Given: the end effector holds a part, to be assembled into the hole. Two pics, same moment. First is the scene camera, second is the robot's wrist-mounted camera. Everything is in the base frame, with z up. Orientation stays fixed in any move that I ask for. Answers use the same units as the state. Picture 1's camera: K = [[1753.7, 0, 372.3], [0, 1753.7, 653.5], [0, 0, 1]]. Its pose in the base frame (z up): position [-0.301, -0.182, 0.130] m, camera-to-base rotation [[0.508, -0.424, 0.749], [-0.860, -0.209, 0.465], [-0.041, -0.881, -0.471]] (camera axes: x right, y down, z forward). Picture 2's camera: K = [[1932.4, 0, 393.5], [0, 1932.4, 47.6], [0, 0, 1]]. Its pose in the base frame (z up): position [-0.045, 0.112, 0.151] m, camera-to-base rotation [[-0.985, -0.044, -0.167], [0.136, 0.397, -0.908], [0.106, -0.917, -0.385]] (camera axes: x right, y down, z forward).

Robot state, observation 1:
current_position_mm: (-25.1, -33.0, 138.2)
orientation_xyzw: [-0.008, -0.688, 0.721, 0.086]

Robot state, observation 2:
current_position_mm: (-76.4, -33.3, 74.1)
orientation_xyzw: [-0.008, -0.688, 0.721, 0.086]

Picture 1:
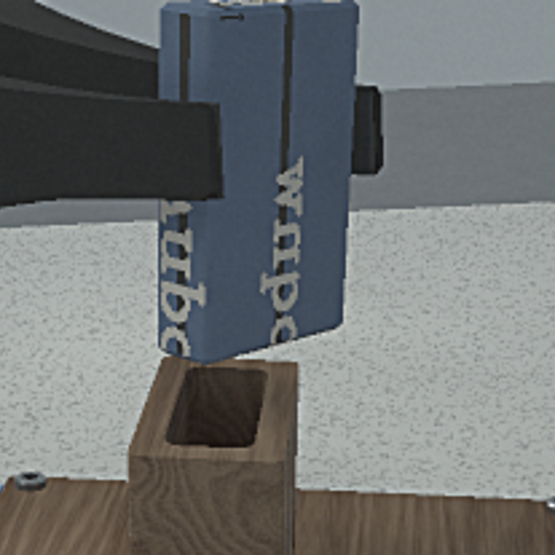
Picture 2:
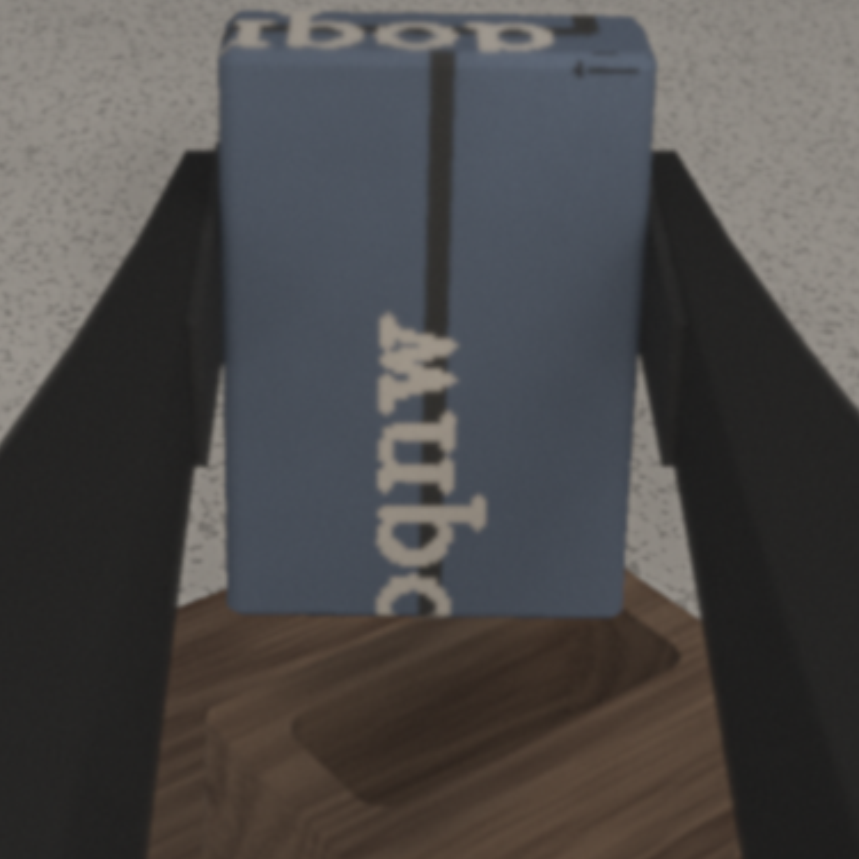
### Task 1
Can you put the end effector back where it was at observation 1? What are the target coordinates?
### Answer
(-25.1, -33.0, 138.2)

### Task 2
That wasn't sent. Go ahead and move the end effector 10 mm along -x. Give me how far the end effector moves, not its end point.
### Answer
(-10.0, 0.0, 0.0)

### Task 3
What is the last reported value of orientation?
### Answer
[-0.008, -0.688, 0.721, 0.086]

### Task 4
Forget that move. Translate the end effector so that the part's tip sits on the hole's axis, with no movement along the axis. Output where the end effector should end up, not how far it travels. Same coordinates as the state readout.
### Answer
(-82.9, -31.2, 74.5)
